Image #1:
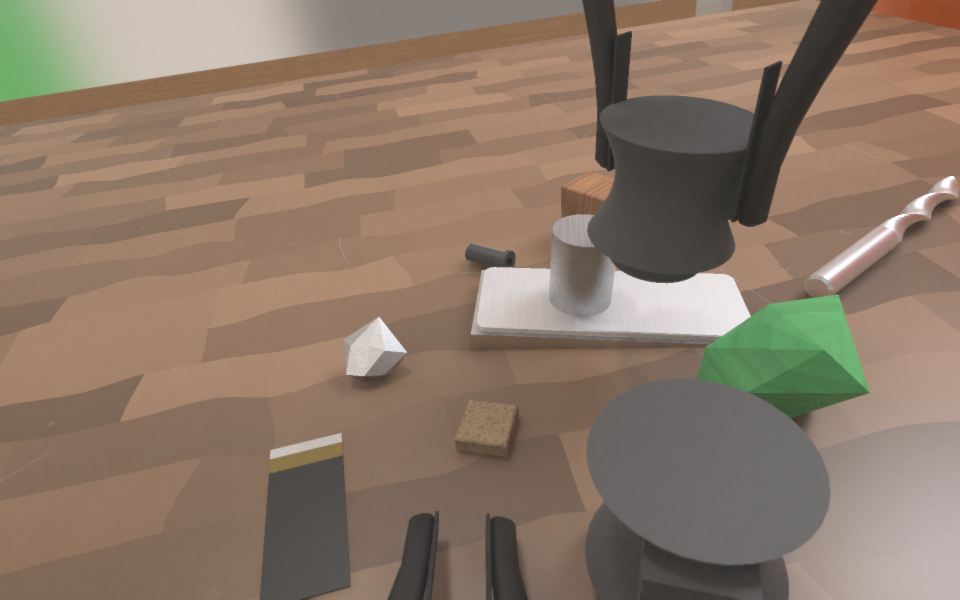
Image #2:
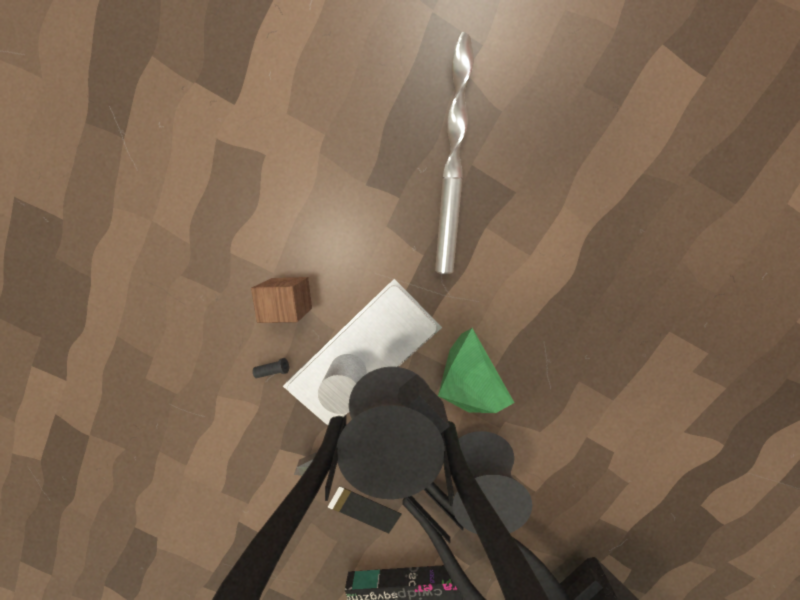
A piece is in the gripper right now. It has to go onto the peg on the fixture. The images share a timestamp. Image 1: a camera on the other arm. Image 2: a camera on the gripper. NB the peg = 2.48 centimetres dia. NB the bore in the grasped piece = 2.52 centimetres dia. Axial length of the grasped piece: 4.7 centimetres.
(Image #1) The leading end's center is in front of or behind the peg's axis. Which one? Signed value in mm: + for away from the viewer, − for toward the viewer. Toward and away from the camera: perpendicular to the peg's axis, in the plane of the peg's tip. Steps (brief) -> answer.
Image #1: leading end at (654, 257), peg at (586, 229)
Image #2: leading end at (391, 397), peg at (339, 394)
Let g be the gap along the axis, d the offset away from image #1's camera, and s the offset to the right in image #1
s ≈ 24.7 mm
In image #1 it looks -7.7 mm out along the axis: 0.88 g + 0.48 d - 0.03 s = -7.7
In image #2 it looks 28.7 mm across the axis (right is positive): -0.83 d + 0.56 s = 28.7
Solving: g = 1.9 mm, d = -17.9 mm
Final answer: -17.9

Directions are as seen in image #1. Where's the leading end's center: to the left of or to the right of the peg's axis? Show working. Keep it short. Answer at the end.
Leading end at (654, 257), peg at (586, 229)
Gap along the axis ≈ 2.0 mm
Pushed straight on, it lands at (653, 262)
Its miss has a component of 71.4 px to the right
Scale that way ≈ 2.89 px/mm
Offset = 71.4 / 2.89 = 24.7 mm
Final answer: right

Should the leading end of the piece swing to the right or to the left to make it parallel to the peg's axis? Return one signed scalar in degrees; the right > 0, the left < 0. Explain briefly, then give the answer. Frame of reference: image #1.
Leading end at (654, 257)
30 mm back along its center line: (671, 175)
If it were straight, that would be at (669, 174)
The difference has a component of 1.7 px to the right
At about 3.41 px/mm, that's 1.7 / 3.41 = 0.5 mm
Its tail end leans asin(0.5 / 30) = 1° that way, so its leading end points to the left
Final answer: 1

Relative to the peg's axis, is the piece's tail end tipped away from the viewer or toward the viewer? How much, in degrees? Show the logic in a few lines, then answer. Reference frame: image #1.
If it were straight, the piece would be seen about 59° from end-on
It's seen about 58° from end-on
Its tail end leans 59 - 58 = 1° toward the viewer, so its leading end points away from the viewer
Final answer: toward, 1°
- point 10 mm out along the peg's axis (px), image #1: (588, 205)
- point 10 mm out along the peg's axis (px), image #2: (335, 404)
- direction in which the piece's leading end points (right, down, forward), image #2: [-0.01, -0.23, 0.97]
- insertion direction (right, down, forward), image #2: [0.01, -0.23, 0.97]
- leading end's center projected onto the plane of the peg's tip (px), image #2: (391, 395)
